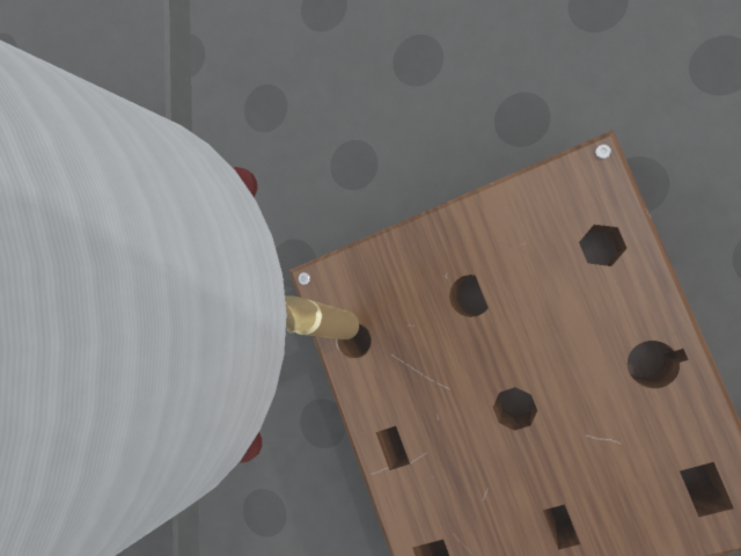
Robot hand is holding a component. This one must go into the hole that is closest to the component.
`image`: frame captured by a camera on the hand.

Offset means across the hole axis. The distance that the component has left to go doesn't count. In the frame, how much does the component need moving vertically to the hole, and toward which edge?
5.6 mm, toward the bottom edge

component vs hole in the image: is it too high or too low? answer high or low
high

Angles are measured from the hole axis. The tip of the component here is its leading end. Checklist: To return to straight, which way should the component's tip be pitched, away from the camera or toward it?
The tip should be pitched 3° toward the camera.

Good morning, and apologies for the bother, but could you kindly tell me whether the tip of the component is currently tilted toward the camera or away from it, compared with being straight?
Away

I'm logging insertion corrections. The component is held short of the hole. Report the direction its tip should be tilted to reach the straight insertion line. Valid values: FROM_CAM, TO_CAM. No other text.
TO_CAM

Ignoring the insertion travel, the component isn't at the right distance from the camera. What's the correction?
Move it farther from the camera.

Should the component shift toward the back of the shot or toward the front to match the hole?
Toward the back

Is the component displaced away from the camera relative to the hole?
No

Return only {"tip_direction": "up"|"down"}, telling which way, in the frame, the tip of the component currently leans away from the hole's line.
{"tip_direction": "down"}

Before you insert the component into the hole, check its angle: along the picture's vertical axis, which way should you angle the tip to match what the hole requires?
Up
